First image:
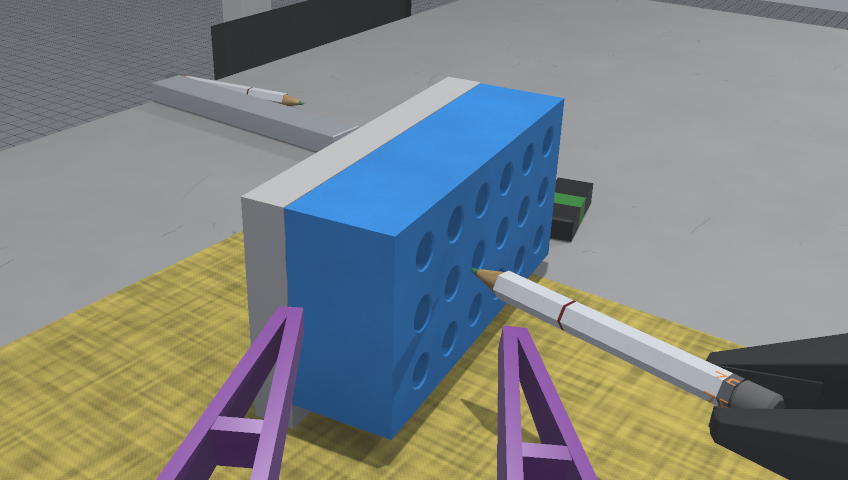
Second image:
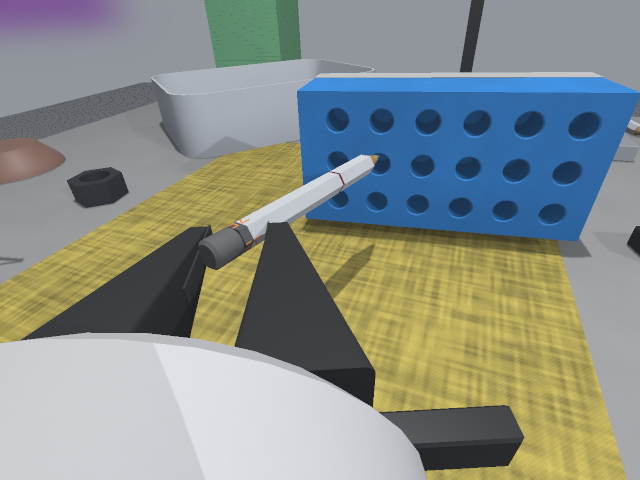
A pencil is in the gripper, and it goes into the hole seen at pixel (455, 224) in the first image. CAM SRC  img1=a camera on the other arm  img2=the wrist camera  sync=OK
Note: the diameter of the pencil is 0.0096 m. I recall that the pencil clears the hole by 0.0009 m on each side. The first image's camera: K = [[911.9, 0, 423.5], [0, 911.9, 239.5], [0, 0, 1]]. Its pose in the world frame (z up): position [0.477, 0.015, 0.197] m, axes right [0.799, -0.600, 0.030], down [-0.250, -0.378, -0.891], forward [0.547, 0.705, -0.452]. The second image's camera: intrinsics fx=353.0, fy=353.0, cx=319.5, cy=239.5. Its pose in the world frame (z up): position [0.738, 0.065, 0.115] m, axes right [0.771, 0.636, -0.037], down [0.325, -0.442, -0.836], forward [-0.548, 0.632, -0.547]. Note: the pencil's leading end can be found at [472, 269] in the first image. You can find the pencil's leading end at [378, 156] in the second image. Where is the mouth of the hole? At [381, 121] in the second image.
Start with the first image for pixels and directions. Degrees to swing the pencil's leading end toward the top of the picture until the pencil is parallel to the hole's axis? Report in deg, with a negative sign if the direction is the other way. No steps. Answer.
-7.8
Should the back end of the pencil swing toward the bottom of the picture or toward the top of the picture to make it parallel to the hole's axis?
Up
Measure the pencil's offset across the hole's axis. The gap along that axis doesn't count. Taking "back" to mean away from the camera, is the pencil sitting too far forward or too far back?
too far back
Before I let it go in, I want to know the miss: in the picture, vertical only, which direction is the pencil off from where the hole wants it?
Down
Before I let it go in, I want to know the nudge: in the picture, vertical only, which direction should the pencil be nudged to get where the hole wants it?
Up
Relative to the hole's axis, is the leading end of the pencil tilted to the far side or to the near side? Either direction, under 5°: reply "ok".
Far side
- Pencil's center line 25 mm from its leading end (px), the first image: [528, 296]
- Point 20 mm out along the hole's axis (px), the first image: [513, 238]
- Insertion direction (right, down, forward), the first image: [-0.89, -0.23, 0.39]
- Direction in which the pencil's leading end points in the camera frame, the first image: [-0.67, -0.31, 0.67]
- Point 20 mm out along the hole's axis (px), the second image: [377, 133]
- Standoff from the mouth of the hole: 6.5 mm
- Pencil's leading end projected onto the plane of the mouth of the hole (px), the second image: [379, 151]
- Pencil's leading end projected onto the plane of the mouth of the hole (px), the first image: [454, 265]
